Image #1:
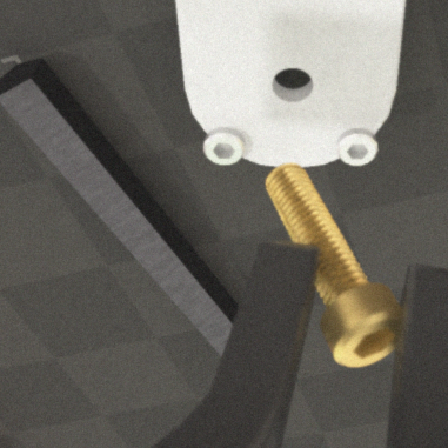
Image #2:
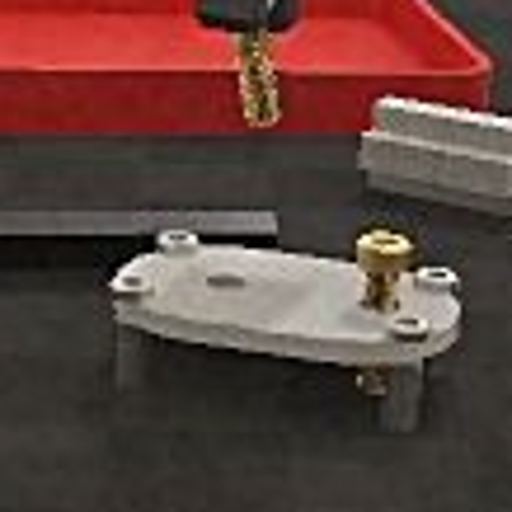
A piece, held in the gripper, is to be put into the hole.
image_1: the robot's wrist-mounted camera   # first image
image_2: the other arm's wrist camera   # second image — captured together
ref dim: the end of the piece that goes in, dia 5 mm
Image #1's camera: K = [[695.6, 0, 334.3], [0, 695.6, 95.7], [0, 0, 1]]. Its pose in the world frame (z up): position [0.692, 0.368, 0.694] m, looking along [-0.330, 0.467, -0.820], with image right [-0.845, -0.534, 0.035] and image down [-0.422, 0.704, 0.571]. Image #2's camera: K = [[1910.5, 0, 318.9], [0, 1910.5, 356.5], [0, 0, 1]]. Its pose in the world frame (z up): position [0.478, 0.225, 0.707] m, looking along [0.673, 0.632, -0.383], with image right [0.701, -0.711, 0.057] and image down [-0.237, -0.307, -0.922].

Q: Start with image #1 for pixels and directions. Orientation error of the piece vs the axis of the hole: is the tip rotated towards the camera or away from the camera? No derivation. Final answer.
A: Towards
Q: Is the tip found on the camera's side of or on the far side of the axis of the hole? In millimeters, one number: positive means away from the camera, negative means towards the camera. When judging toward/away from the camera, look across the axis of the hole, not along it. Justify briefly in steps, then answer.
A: Image #1: tip at (284,177), hole at (292,85)
Image #2: tip at (262,117), hole at (226,281)
Let g be the gap along the axis, d the offset away from image #1's camera, and s the offset to the right in image #1
s ≈ -0.7 mm
In image #1 it looks 10.8 mm out along the axis: 0.56 g + 0.83 d = 10.8
In image #2 it looks 23.9 mm out along the axis: 0.94 g + 0.11 d - 0.33 s = 23.9
Solving: g = 25.7 mm, d = -4.3 mm
Answer: -4.3
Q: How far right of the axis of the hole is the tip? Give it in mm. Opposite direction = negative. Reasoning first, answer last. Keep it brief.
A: Tip at (284,177), hole at (292,85)
Gap along the axis ≈ 25.7 mm
Pushed straight in, it lands at (288,61)
Its miss has a component of 4.6 px left
Scale that way ≈ 6.71 px/mm
Offset = 4.6 / 6.71 = 0.7 mm
Answer: -0.7
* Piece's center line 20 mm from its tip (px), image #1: (357,313)
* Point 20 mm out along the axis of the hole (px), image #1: (290,172)
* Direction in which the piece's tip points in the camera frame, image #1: [-0.41, -0.57, 0.71]
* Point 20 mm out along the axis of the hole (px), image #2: (231,152)
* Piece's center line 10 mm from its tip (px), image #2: (254,59)
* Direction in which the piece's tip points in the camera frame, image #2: [0.09, 0.73, 0.68]
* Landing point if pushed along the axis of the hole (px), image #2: (254,284)
